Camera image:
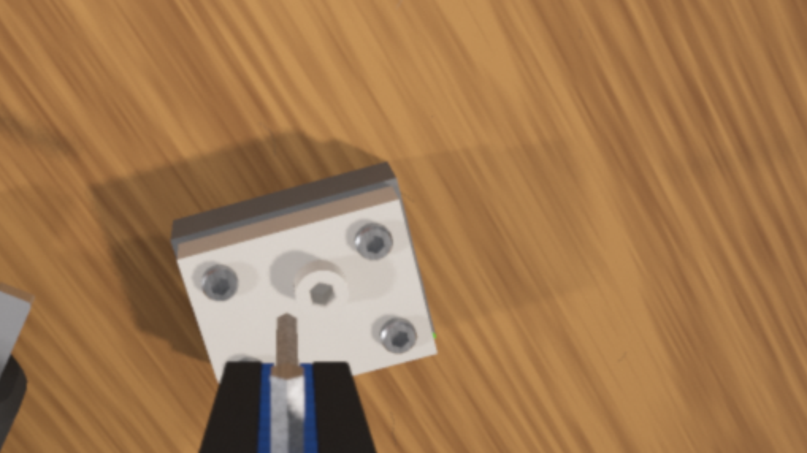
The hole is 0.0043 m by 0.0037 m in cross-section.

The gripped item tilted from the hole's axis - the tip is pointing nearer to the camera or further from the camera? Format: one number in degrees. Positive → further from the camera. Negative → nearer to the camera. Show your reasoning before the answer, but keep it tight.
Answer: If it were straight, the gripped item would be seen about 29° from end-on
It's seen about 24° from end-on
Its back end leans 29 - 24 = 5° nearer to the camera, so its tip points further from the camera
Answer: 5
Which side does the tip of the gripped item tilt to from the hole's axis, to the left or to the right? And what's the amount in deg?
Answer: 3° right
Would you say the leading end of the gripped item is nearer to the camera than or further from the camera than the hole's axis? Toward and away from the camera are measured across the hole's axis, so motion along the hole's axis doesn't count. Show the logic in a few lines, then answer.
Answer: Tip at (286, 322), hole at (322, 294)
Gap along the axis ≈ 13.8 mm
Pushed straight in, it lands at (280, 280)
Its miss has a component of 21.9 px nearer to the camera
Scale that way ≈ 5.77 px/mm
Offset = 21.9 / 5.77 = 3.8 mm
Answer: nearer
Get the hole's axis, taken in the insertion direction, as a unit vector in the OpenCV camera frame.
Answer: [-0.03, -0.31, 0.95]
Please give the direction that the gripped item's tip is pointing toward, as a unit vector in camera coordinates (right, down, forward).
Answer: [0.04, -0.24, 0.97]
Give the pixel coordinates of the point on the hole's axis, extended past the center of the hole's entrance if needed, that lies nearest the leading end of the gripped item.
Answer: (332, 338)
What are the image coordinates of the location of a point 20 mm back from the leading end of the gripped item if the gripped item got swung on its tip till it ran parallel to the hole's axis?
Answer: (298, 402)
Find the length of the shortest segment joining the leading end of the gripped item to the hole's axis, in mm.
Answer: 7.1
